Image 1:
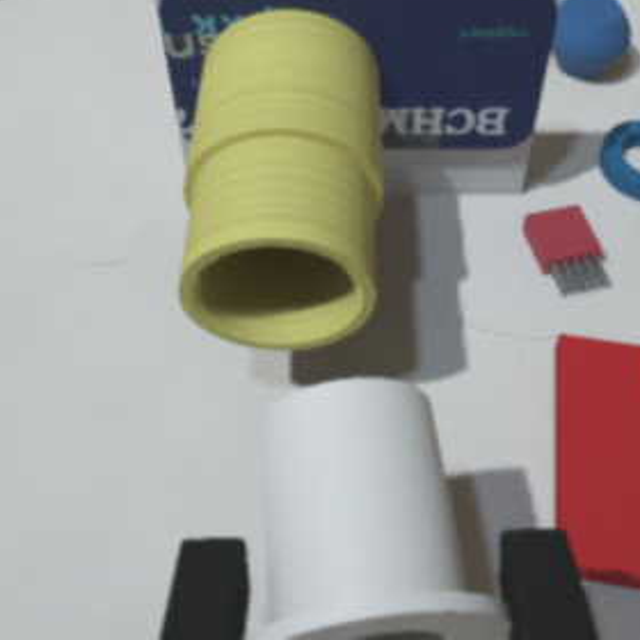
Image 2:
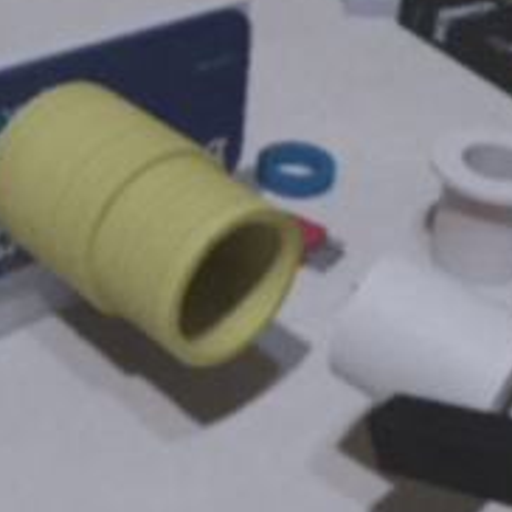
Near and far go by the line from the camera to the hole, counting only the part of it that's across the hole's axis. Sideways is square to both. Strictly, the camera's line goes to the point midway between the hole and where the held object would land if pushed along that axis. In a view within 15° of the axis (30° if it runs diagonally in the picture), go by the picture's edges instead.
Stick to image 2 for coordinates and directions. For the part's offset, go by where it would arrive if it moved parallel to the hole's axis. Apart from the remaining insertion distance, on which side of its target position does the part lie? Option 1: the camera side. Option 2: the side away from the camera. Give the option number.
2

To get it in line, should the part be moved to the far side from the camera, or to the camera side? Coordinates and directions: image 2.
To the camera side, 6.6 mm.

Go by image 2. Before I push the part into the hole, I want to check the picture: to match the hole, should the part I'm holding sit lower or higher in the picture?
lower

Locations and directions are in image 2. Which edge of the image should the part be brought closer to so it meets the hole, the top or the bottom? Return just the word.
bottom

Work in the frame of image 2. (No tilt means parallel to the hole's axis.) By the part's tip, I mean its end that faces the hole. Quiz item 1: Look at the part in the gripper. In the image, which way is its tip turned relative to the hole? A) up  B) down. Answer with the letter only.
B

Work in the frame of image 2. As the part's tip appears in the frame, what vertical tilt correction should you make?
Tip tilted up

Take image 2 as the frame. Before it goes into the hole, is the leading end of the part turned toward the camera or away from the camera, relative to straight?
toward

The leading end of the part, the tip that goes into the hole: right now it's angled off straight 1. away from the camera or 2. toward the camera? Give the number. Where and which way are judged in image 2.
2
